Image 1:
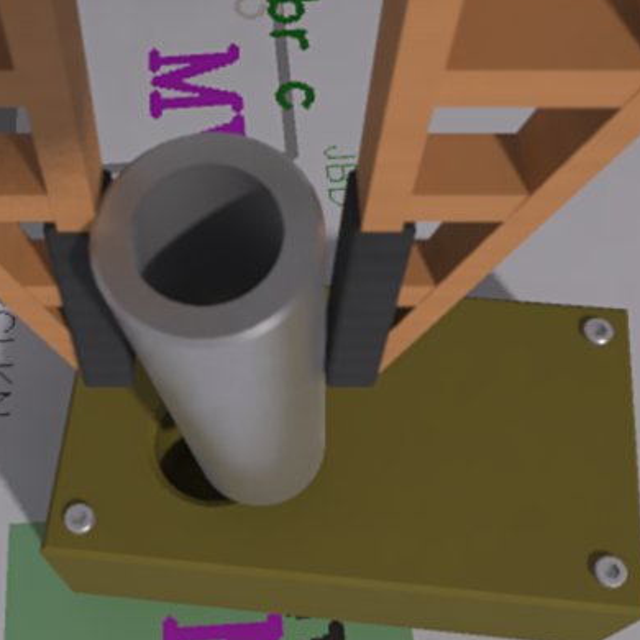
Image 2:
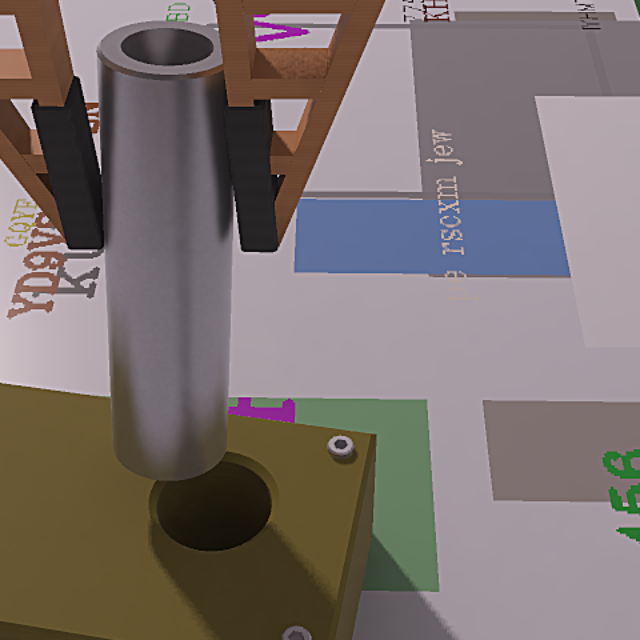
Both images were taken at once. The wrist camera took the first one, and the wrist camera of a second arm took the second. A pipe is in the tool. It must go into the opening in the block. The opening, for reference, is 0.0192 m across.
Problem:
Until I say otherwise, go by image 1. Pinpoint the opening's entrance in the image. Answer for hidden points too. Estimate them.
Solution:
[214, 440]

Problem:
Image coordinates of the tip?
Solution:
[260, 442]

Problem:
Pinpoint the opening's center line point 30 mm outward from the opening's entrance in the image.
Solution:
[202, 356]

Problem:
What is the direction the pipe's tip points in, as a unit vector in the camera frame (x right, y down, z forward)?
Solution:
[0.09, 0.30, 0.95]

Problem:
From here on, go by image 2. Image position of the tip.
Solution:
[170, 441]

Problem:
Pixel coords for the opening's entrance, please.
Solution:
[214, 499]

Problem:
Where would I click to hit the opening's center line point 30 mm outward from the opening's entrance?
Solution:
[202, 371]

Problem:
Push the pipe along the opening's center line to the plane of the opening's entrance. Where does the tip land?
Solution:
[174, 479]

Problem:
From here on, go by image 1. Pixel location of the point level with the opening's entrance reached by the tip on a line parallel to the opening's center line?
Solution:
[261, 463]

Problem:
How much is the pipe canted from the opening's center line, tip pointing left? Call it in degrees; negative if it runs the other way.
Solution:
-4

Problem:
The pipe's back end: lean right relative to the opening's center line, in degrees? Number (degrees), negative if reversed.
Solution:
-4

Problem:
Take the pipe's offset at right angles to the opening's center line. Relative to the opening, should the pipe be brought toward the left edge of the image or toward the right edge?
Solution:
It should be brought toward the left edge.

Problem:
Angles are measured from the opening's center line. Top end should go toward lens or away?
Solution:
away

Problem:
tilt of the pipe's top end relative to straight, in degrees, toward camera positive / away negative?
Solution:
+7°

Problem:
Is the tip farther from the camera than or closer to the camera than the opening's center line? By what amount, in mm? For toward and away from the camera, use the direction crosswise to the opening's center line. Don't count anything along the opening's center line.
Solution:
4.5 mm closer

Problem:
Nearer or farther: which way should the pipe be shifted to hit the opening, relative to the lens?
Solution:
Farther

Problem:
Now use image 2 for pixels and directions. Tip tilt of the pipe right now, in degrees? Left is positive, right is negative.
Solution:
+5°

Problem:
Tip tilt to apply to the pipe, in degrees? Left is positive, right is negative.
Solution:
-5°
